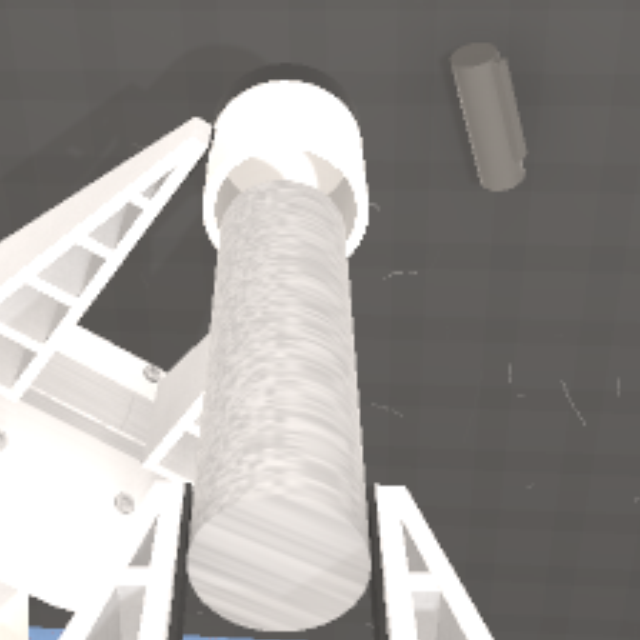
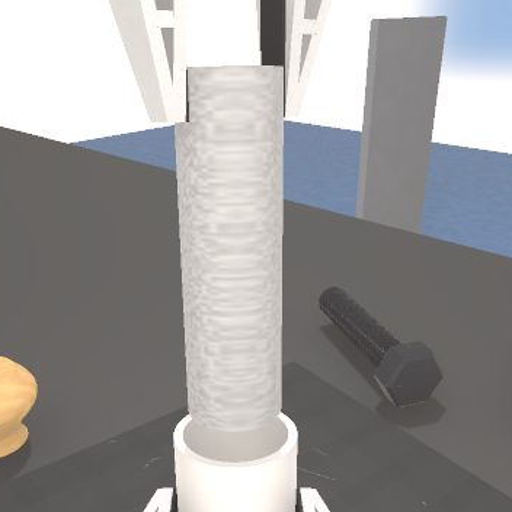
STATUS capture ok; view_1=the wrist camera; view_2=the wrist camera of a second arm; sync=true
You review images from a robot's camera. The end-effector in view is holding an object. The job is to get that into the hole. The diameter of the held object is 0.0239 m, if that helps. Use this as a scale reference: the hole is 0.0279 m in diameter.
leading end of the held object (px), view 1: (282, 234)
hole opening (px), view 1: (285, 211)
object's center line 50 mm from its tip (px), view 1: (280, 407)
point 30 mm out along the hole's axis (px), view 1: (285, 299)
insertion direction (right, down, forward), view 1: [0.02, -0.45, 0.89]
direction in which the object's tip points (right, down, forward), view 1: [0.02, -0.45, 0.89]
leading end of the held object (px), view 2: (234, 407)
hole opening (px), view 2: (235, 432)
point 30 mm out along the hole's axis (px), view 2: (233, 325)
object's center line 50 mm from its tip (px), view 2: (230, 214)
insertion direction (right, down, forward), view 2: [0.01, 0.94, 0.33]
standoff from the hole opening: 7.7 mm
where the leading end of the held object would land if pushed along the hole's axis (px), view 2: (235, 433)
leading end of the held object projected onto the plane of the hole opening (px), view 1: (282, 214)
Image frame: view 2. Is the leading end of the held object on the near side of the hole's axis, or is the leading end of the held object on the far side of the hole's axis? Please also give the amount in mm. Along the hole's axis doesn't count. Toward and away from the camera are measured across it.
near side, 0.8 mm
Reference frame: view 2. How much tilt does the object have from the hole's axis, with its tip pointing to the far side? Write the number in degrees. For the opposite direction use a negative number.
0
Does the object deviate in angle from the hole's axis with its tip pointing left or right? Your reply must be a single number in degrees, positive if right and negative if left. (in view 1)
0
